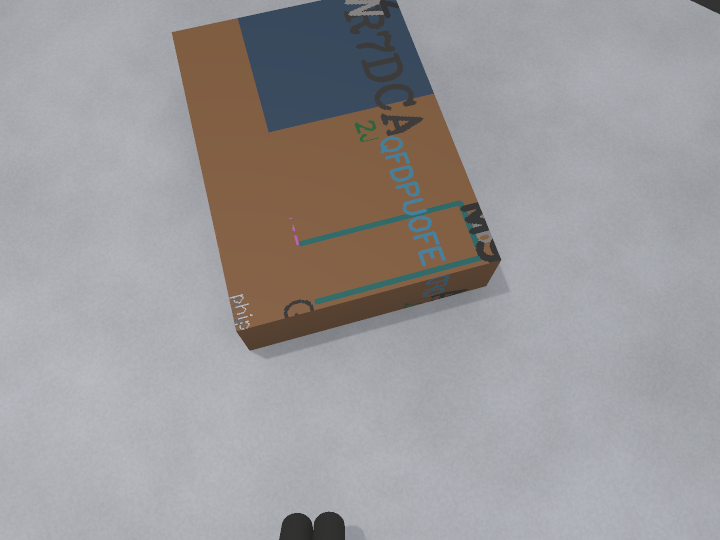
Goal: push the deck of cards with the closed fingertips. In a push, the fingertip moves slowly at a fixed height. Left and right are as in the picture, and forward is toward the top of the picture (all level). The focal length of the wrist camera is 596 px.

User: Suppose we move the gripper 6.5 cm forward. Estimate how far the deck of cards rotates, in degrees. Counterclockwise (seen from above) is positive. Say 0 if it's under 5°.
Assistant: 0

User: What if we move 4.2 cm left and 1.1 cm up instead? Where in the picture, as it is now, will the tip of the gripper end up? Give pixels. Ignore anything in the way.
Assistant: [105, 529]

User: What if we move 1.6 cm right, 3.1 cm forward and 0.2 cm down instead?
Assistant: [382, 388]
